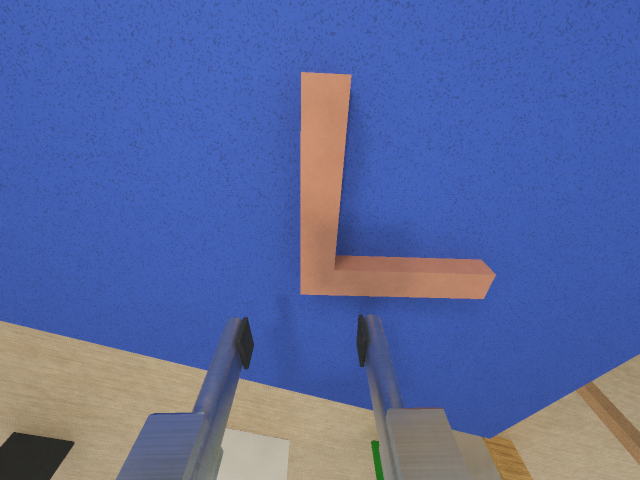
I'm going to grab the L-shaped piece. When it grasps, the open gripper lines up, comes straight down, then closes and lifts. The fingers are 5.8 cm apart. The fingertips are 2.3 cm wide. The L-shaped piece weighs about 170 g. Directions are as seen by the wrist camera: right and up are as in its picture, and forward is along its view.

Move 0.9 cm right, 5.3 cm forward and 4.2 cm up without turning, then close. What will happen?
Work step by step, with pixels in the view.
Open fingertips: [282, 250] and [359, 248]
Their height above the table: 3.0 cm
Way in: clear.
Between the pads: nothing. They close 0.8 cm short of it.
Answer: The fingers miss it, and close on air.

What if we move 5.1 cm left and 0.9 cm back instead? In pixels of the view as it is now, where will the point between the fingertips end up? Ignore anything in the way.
[204, 336]

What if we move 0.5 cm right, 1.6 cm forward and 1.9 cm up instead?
[314, 289]

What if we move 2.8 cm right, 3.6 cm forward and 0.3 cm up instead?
[348, 307]

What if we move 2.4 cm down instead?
[304, 373]

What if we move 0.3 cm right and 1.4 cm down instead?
[309, 356]

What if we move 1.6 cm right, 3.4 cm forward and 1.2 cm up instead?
[330, 295]

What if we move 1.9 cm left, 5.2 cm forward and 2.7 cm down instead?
[283, 341]
